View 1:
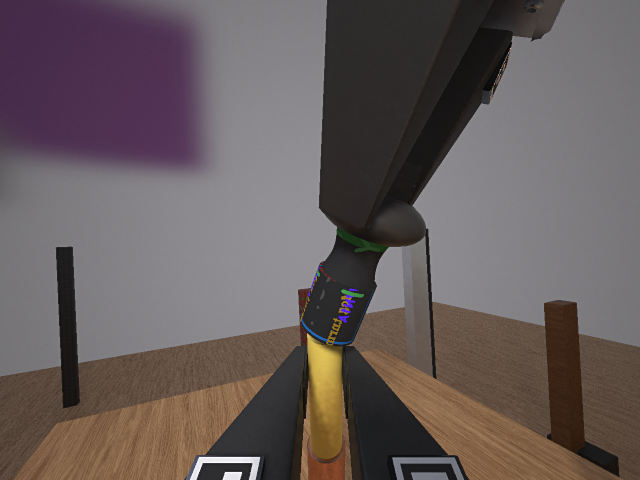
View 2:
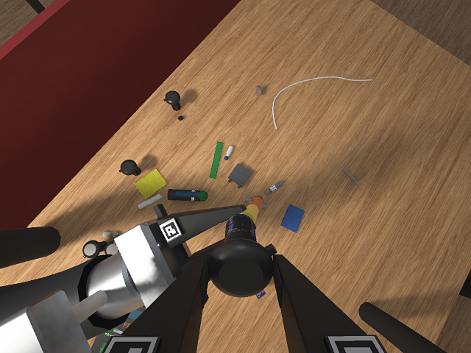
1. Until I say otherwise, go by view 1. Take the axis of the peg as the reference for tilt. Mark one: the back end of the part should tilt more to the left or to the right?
left
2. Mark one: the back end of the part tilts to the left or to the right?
right
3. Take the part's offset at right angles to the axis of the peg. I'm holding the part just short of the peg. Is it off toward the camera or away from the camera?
It's off toward the camera.
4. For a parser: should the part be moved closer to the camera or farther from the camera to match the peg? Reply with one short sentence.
It should be moved farther from the camera.
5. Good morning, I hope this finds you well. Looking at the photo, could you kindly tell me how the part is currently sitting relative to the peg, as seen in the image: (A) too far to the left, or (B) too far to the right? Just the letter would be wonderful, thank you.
B
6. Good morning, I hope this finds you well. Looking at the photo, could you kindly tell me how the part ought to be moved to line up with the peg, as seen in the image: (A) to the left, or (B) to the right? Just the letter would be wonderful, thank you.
A
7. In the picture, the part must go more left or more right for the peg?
More left
